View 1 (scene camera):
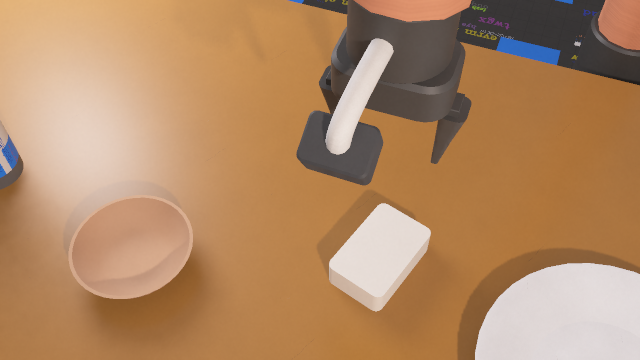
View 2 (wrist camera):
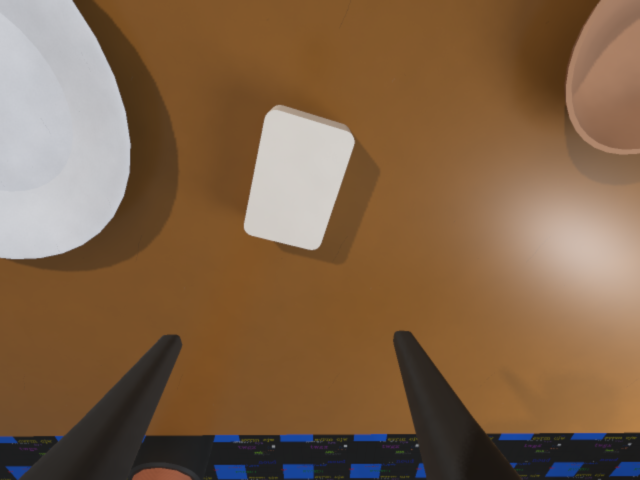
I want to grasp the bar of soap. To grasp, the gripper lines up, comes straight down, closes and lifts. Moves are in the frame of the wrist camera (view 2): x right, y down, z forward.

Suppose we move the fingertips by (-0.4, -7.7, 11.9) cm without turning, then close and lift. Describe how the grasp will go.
It's held firmly, and lifts cleanly.

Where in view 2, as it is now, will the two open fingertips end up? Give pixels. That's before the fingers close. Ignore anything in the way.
(251, 170) and (346, 169)

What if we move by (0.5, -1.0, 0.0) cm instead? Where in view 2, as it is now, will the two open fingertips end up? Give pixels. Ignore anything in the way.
(199, 308) and (411, 305)

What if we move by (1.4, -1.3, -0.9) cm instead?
(218, 303) and (452, 299)

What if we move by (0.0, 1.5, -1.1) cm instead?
(161, 411) and (401, 407)

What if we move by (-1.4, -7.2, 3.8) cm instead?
(186, 140) and (338, 138)
